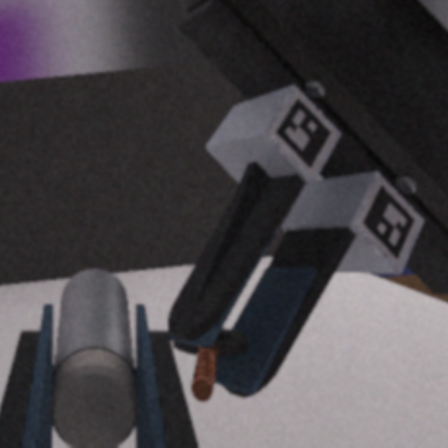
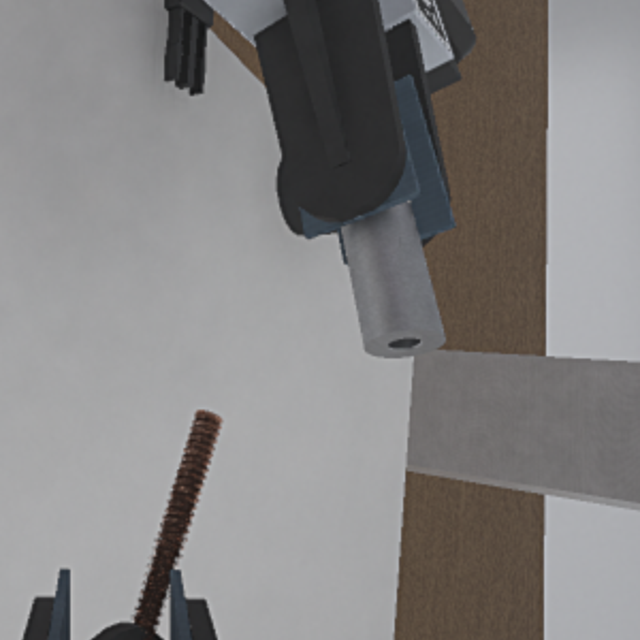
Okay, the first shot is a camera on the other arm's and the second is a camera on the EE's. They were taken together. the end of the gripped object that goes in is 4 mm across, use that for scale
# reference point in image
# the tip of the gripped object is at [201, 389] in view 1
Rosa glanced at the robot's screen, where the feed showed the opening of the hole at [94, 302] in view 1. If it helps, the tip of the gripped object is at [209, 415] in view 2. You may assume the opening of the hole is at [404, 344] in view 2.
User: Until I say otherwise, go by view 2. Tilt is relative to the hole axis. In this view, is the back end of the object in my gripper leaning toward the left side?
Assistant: Yes

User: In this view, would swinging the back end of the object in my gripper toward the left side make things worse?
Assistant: Yes
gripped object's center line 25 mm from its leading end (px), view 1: [208, 352]
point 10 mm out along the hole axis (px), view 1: [94, 273]
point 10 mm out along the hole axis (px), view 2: [420, 416]
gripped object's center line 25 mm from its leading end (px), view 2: [147, 615]
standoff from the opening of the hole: 9.9 mm
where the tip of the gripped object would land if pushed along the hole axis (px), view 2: [205, 345]
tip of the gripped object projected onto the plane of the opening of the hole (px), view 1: [212, 429]

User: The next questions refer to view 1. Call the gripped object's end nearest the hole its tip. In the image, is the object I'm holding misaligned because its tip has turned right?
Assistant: No
